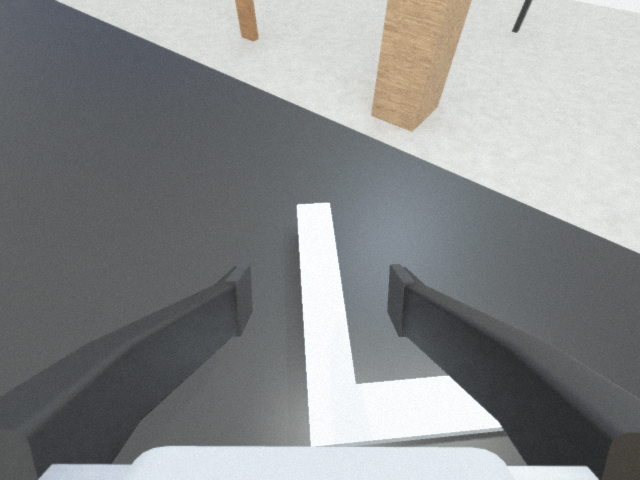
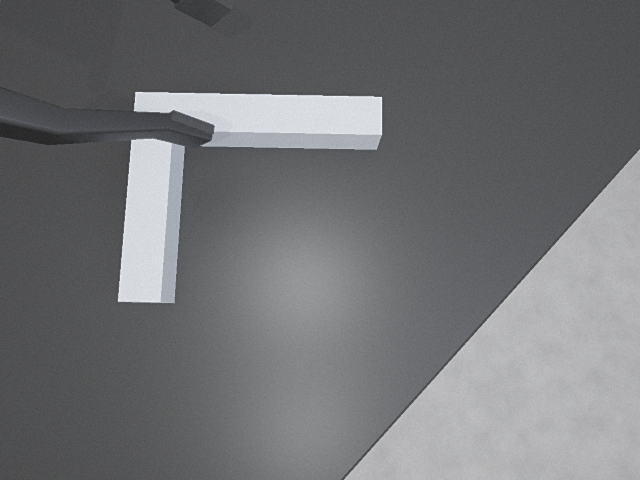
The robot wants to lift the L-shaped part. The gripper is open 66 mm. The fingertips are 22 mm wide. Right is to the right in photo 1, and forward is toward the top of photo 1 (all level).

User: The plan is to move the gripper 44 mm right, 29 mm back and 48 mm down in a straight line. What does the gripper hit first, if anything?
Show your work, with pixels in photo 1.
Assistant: Path of the gripper's tip: (320, 288) to (400, 376)
Height above the table: 73 mm to 25 mm
After 53 mm, a finger hits the L-shaped part at (443, 378).
Answer: The L-shaped part
